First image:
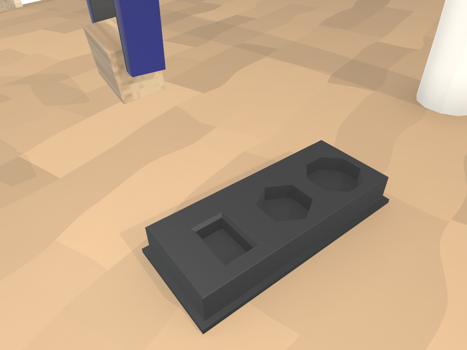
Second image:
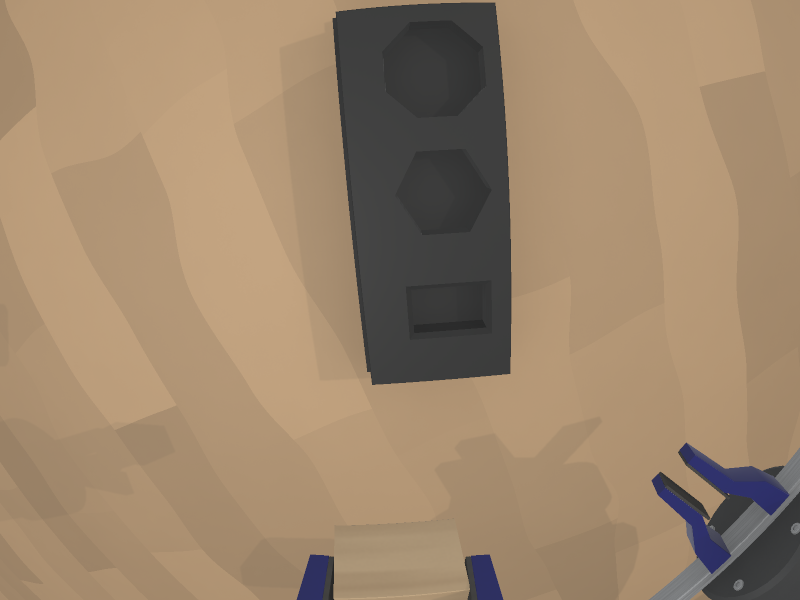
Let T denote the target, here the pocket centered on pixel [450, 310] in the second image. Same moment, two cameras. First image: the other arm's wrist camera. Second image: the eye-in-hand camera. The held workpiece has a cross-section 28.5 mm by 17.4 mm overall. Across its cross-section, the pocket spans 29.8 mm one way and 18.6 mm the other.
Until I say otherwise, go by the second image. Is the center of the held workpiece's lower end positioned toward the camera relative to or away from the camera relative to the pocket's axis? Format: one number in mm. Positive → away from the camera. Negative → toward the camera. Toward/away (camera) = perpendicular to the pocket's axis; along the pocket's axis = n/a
26
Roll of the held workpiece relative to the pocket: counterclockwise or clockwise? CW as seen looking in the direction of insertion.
Clockwise
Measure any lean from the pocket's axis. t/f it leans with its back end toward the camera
false
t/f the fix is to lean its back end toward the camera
true
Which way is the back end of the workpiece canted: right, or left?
It's canted right.
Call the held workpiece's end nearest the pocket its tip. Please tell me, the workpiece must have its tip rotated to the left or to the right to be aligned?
To the right.
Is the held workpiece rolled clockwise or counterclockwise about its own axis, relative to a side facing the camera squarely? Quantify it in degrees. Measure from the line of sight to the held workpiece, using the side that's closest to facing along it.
Clockwise, 2.9 deg
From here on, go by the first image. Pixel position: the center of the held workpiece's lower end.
(131, 81)
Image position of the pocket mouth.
(223, 237)
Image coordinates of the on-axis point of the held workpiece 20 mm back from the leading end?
(117, 33)
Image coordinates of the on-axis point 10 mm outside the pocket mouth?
(223, 224)
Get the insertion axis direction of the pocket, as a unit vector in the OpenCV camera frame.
[0.01, 0.79, 0.62]
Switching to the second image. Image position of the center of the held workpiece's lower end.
(395, 543)
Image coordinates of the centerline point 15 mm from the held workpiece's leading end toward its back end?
(400, 593)
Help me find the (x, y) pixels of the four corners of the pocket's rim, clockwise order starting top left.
(411, 291), (486, 285), (487, 329), (414, 335)
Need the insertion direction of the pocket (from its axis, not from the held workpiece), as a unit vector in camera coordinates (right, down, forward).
[0.00, -0.32, 0.95]
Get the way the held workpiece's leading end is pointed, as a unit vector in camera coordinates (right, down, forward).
[-0.09, -0.42, 0.91]
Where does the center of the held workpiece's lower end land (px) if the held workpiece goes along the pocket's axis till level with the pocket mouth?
(397, 374)
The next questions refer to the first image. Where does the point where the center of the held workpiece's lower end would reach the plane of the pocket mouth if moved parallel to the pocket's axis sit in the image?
(160, 234)
